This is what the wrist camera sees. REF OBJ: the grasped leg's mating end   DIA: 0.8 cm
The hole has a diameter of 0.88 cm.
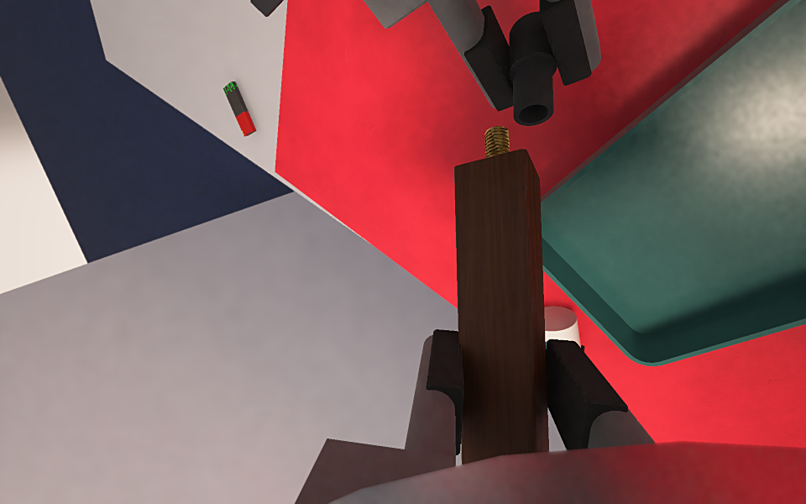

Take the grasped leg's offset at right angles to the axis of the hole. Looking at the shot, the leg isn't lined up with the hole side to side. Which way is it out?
Left
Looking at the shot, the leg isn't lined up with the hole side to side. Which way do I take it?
Right
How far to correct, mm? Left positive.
-11.4 mm
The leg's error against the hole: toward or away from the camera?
Away
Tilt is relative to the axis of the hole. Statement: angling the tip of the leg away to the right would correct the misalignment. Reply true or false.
true
